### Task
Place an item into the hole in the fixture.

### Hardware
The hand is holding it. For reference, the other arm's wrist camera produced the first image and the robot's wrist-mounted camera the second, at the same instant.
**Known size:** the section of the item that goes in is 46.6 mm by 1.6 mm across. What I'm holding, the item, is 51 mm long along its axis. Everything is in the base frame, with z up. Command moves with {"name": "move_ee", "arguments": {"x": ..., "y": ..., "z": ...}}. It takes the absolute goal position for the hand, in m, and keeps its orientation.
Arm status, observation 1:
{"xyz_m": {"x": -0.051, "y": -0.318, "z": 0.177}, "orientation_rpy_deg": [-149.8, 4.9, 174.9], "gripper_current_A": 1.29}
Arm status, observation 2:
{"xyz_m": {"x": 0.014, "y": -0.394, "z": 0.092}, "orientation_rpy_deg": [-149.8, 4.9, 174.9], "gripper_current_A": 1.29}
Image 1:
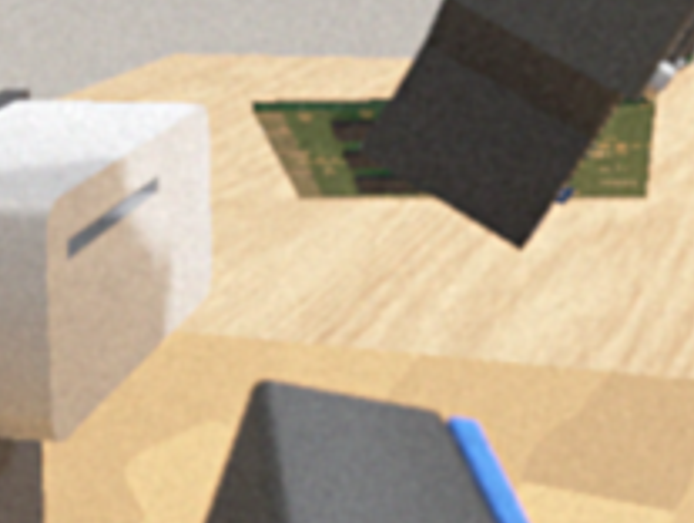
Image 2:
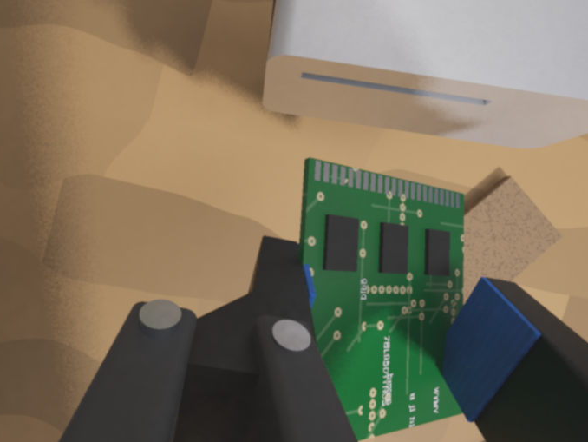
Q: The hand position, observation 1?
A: {"x": -0.051, "y": -0.318, "z": 0.177}
